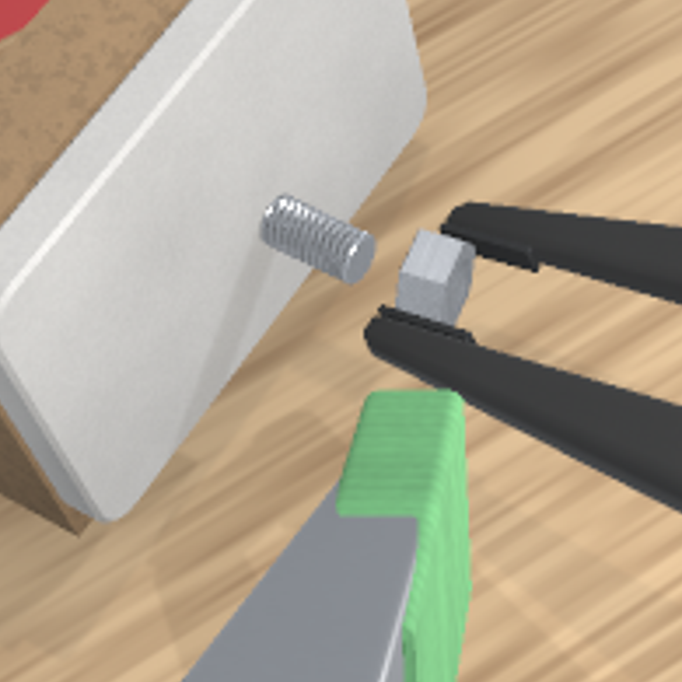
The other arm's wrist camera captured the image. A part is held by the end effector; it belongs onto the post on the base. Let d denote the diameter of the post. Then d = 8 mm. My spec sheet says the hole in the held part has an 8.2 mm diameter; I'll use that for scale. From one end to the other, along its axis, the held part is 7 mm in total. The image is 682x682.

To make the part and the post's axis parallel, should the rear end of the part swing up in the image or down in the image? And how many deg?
Down, 9°

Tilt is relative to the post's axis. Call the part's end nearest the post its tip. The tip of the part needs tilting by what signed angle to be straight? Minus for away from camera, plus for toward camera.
-7°

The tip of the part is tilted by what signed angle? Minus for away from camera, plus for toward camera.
+7°

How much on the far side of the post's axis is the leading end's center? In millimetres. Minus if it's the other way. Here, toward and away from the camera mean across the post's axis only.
1.5

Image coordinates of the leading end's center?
[412, 274]

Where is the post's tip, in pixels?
[361, 260]

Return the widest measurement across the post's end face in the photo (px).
54 px

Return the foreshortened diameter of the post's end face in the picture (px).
23 px

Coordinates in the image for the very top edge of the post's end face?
[373, 235]

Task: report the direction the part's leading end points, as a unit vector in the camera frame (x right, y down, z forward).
[-0.95, -0.29, 0.14]

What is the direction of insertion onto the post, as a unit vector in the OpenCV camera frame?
[-0.87, -0.43, 0.26]

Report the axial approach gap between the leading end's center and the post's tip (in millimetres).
7.3 mm

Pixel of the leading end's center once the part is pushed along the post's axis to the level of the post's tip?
[369, 253]
